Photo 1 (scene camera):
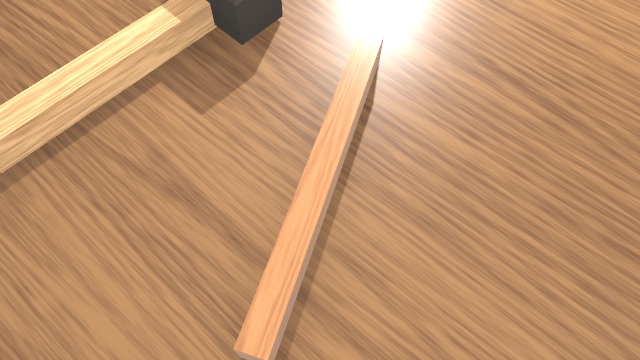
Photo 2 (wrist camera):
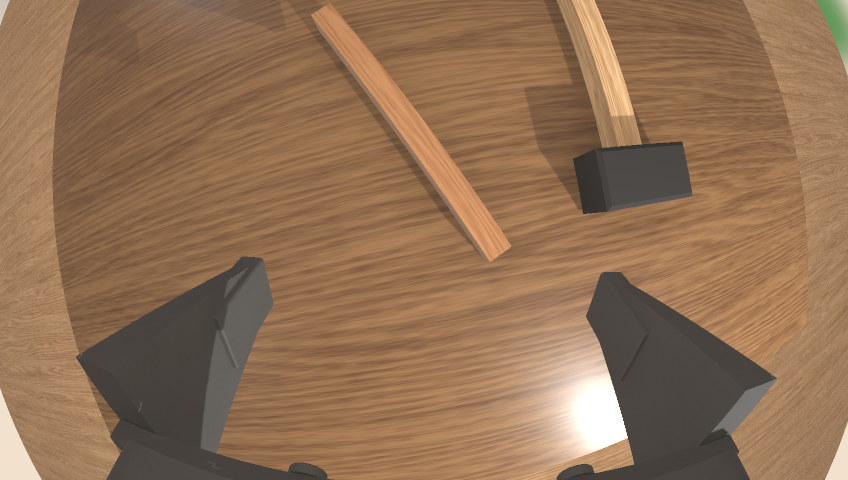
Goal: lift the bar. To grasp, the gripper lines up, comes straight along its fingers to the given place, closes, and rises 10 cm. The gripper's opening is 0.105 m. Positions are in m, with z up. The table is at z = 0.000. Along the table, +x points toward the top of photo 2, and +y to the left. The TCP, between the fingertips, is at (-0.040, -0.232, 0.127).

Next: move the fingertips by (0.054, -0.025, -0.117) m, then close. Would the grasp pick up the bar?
Yes.
